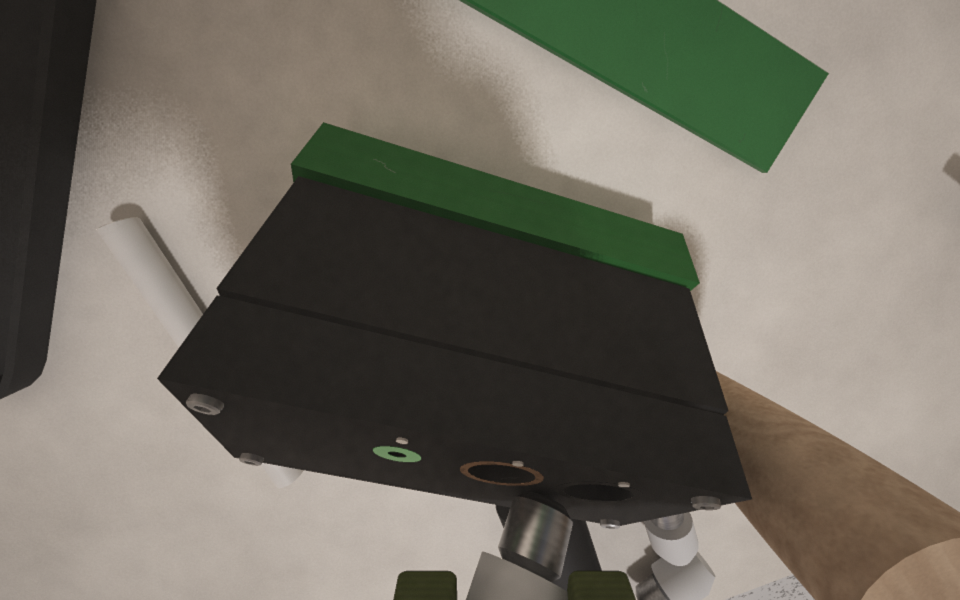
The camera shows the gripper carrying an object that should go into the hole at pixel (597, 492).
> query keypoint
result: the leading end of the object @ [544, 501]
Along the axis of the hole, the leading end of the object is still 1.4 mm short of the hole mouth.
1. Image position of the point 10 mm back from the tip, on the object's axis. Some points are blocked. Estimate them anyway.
[531, 551]
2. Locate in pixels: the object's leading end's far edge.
[545, 506]
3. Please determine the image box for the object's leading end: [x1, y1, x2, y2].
[524, 491, 565, 510]
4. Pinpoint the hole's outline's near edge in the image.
[599, 484]
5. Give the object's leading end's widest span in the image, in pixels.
44
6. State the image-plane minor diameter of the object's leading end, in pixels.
9
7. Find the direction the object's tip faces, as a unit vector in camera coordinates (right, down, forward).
[0.38, -0.73, 0.57]
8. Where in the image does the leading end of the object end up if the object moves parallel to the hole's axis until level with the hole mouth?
[544, 494]
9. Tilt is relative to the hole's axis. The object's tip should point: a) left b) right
a
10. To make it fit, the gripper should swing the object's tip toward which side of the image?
Left
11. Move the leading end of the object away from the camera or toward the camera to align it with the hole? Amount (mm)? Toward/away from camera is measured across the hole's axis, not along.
4.7 mm toward
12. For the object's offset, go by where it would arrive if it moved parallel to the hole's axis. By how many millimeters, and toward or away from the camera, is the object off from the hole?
4.7 mm away from the camera.
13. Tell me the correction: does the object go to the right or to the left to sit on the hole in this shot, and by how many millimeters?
To the right, 11.1 millimeters
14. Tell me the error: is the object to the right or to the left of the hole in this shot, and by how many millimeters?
To the left, 11.1 millimeters
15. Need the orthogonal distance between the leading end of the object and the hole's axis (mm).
12.1
